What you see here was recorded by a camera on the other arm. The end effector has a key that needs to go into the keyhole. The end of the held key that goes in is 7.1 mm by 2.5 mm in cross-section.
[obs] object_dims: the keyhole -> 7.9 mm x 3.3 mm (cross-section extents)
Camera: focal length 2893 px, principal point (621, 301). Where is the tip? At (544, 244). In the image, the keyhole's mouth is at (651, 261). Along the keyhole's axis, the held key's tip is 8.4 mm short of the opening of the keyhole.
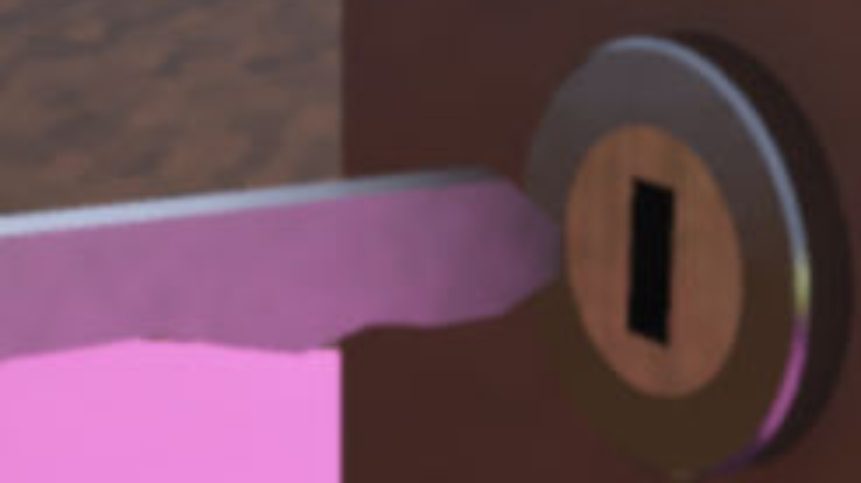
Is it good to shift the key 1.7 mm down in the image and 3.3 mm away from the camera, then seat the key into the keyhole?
No. Swing the key's rear end 3° down in the image and 3° towards the camera, pivoting on its tip. Then make that move, and guide it straight in.
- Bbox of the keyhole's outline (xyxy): [626, 174, 676, 349]
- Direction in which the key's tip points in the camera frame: [0.82, -0.12, 0.56]
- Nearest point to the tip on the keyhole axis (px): (510, 289)
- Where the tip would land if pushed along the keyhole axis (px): (686, 217)
